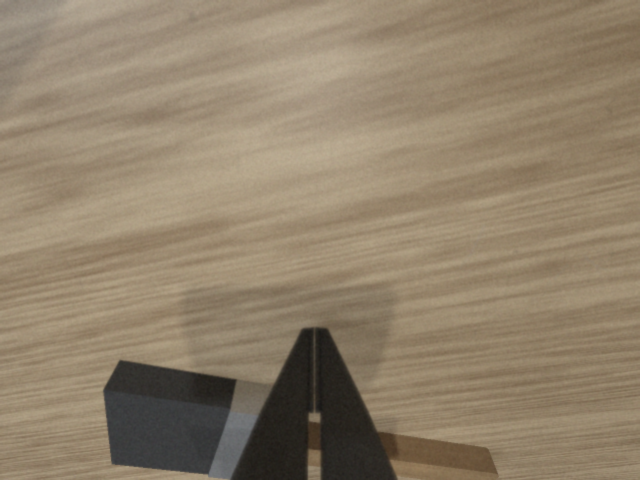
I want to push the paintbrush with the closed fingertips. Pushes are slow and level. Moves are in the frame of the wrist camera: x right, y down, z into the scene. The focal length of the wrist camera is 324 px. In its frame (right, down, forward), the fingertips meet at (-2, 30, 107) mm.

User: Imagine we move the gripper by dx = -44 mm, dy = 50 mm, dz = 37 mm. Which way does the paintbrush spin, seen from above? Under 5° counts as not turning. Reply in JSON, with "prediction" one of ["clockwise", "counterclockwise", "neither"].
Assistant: {"prediction": "counterclockwise"}

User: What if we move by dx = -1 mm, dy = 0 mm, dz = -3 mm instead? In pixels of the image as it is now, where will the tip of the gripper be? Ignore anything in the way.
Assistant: (311, 334)

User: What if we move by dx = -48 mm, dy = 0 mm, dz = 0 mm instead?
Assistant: (170, 331)
